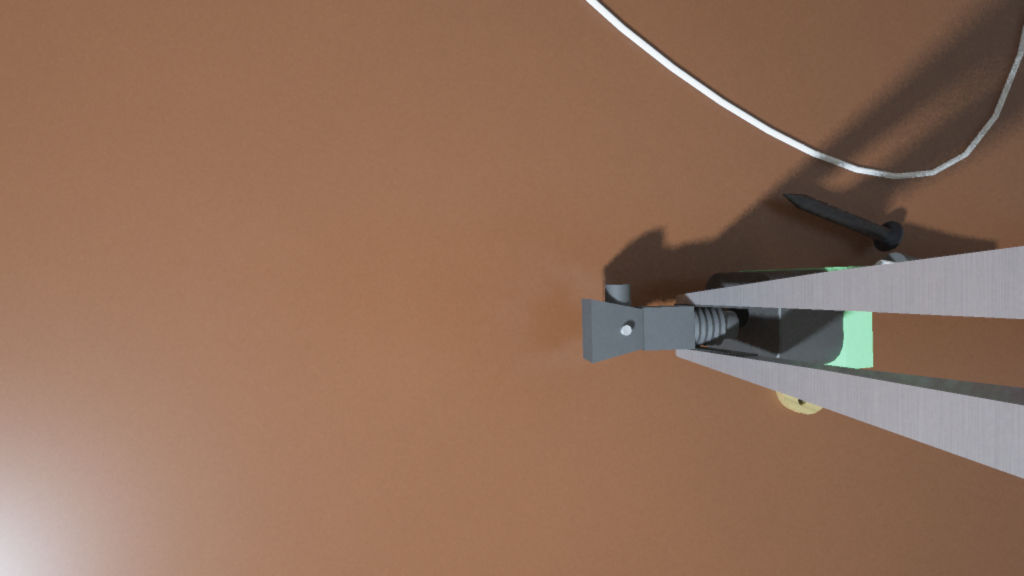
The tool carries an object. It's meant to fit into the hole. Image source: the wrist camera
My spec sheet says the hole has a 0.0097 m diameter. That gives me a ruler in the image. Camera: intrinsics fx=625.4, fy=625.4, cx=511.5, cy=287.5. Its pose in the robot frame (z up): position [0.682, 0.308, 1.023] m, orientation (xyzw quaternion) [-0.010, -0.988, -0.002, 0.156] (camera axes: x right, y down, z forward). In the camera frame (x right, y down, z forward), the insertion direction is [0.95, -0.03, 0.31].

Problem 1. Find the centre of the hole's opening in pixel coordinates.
(738, 312)
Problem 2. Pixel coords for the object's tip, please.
(733, 324)
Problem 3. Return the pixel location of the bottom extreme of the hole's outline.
(740, 327)
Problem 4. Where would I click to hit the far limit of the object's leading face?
(727, 325)
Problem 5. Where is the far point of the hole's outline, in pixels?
(729, 313)
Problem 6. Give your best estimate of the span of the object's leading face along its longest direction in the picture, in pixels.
27 px
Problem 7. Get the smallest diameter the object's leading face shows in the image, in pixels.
12 px
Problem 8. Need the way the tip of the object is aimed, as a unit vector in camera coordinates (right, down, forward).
[0.99, -0.03, 0.10]
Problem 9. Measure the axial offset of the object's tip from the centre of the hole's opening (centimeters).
0.28 cm
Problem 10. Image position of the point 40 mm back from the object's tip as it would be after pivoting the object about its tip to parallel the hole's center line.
(621, 331)
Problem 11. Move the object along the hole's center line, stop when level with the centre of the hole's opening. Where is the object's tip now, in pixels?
(740, 324)
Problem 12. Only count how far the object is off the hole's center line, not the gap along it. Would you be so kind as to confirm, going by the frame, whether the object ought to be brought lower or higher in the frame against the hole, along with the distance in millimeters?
Higher, 3.8 mm
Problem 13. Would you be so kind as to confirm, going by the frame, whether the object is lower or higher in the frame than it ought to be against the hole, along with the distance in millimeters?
Lower, 3.8 mm
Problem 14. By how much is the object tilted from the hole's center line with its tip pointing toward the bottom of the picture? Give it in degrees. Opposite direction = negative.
1
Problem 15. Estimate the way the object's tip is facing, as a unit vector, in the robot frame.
[-0.98, 0.00, 0.21]
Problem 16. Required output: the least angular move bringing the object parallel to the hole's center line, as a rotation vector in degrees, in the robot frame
[0, -12, 0]
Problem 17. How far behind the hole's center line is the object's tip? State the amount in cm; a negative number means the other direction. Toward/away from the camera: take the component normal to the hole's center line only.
-0.01
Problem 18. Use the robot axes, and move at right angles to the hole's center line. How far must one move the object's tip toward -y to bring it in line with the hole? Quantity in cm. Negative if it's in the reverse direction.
0.38
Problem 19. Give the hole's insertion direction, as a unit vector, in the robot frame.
[-1.00, -0.01, 0.00]
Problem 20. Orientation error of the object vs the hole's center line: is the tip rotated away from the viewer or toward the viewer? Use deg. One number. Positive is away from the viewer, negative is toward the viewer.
-12
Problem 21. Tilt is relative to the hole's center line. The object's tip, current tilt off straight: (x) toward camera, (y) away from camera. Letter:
x
